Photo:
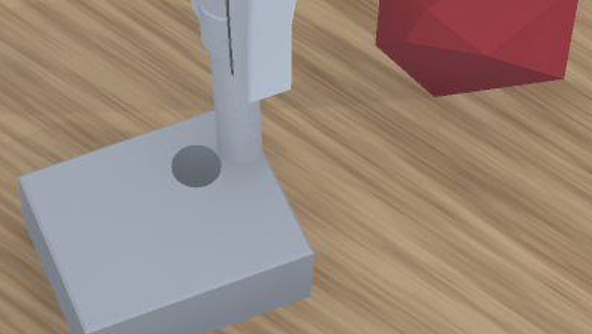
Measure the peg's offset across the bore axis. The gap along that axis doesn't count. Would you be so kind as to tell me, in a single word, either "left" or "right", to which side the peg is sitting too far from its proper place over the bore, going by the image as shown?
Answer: right

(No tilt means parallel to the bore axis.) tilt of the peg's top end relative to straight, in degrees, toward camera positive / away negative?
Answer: -9°

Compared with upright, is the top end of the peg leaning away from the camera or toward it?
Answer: away

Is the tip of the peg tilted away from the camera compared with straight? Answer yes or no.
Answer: no

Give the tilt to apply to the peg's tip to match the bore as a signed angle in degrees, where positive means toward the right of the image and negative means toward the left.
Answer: -4°

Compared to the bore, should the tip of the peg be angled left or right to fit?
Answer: Left.

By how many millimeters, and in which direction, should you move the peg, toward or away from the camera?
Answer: 4.3 mm toward the camera

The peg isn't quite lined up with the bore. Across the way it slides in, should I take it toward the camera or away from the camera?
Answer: toward
